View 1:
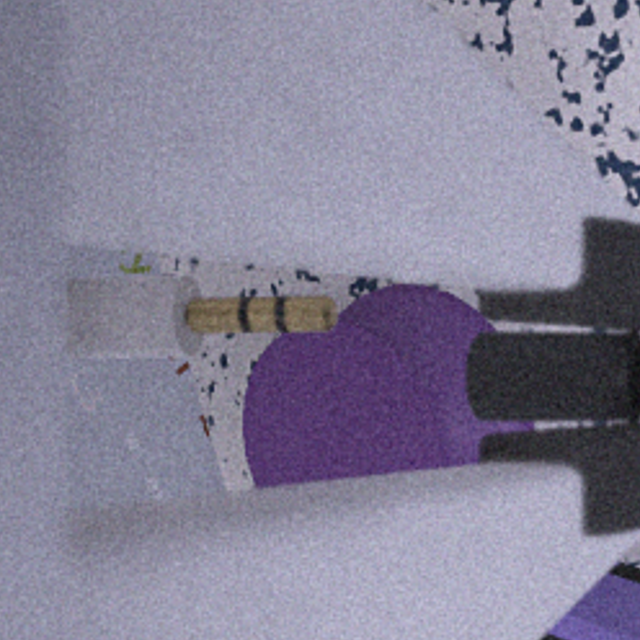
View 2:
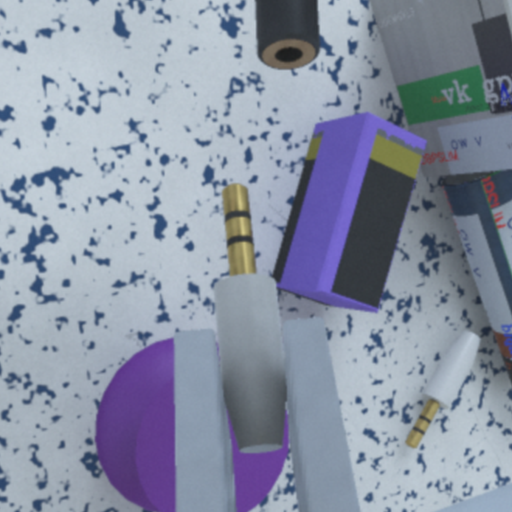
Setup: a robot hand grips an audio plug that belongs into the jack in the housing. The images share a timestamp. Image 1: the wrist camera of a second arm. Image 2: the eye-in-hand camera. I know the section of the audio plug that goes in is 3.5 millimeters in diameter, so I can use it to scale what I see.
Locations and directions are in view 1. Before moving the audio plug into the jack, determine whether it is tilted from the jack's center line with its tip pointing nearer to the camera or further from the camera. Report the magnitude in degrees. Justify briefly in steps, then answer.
Tip at (333, 313)
20 mm back along its center line: (127, 317)
If it were straight, that would be at (140, 314)
The difference has a component of 14.9 px nearer to the camera
At about 5.65 px/mm, that's 14.9 / 5.65 = 2.6 mm
Its tail end leans asin(2.6 / 20) = 7° that way, so its tip points further from the camera
=> further, 7°
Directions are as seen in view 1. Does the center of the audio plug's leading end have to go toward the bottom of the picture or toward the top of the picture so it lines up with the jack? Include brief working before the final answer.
Tip at (333, 313), jack at (479, 376)
Gap along the axis ≈ 16.7 mm
Pushed straight in, it lands at (499, 312)
Its miss has a component of 64.4 px toward the top of the picture
Scale that way ≈ 10.65 px/mm
Offset = 64.4 / 10.65 = 6.0 mm
=> down
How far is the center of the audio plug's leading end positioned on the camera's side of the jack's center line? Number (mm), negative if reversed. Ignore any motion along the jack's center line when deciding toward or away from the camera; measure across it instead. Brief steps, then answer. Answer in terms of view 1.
View 1: tip at (333, 313), jack at (479, 376)
View 2: tip at (234, 187), jack at (288, 54)
Let g be the gap along the axis, d the offset away from view 1's camera, and s the offset downward in view 1
s ≈ -6.0 mm
In view 1 it looks 13.8 mm out along the axis: 0.94 g - 0.33 d - 0.01 s = 13.8
In view 2 it looks 15.8 mm out along the axis: 0.86 g + 0.47 d + 0.21 s = 15.8
Solving: g = 16.7 mm, d = 5.8 mm
=> -5.8
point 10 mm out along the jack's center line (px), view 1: (375, 376)
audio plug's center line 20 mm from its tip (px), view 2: (249, 331)
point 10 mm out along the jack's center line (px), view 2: (292, 125)
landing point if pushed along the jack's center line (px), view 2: (230, 71)
